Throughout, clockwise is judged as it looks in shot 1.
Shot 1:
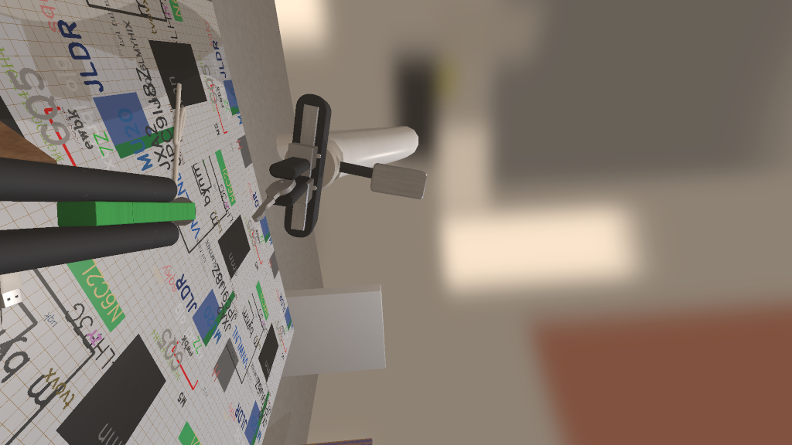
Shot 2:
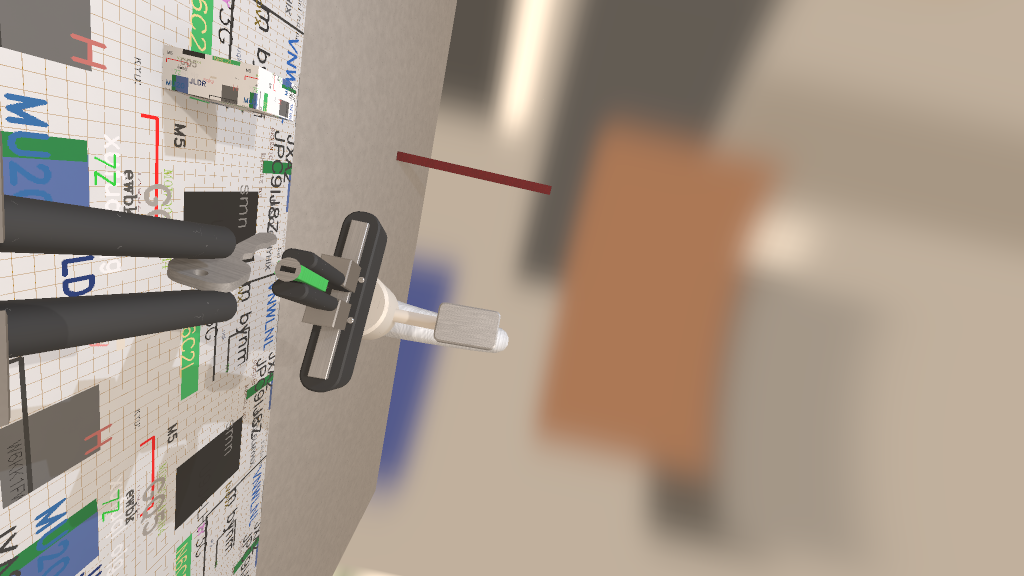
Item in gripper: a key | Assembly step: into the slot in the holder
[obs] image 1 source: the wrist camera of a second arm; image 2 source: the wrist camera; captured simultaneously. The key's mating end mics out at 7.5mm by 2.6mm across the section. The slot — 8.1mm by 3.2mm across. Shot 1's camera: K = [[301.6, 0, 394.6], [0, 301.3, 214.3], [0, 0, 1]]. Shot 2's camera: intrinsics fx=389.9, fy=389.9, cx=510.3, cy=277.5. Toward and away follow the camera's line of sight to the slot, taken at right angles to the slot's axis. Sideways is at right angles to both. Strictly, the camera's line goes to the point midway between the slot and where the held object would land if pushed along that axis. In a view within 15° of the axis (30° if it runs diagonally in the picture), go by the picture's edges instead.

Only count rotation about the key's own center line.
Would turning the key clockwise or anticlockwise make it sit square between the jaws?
clockwise
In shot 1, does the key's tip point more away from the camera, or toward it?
toward
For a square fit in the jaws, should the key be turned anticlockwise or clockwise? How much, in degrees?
clockwise, 22°
